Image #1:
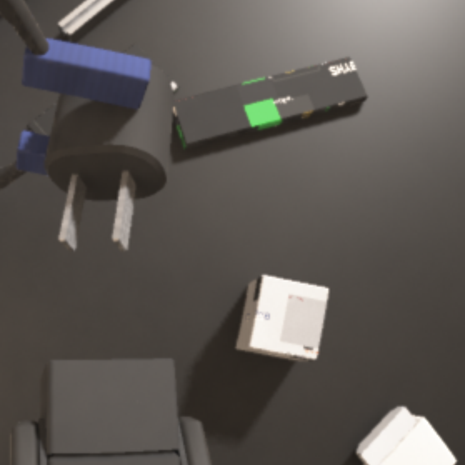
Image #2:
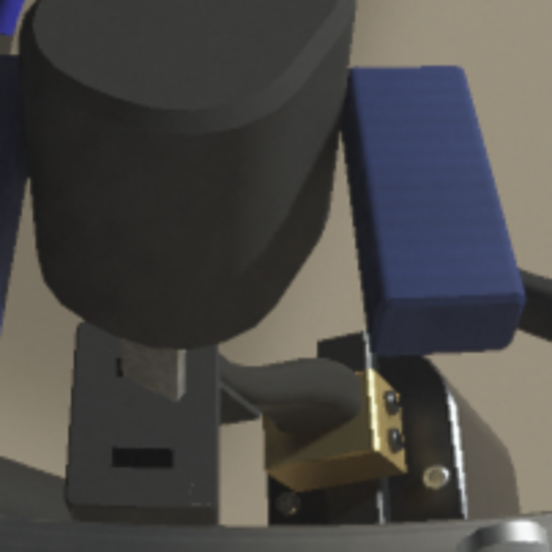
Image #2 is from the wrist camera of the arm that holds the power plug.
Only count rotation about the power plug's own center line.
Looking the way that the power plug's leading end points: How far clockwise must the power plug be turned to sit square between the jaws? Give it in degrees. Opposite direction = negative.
-28.5
